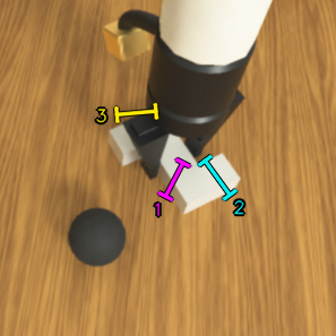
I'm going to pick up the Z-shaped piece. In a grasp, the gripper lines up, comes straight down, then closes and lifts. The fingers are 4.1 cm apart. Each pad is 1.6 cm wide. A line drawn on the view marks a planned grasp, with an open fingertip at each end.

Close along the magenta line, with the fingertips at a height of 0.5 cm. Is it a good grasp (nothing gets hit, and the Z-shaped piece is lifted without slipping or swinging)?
No
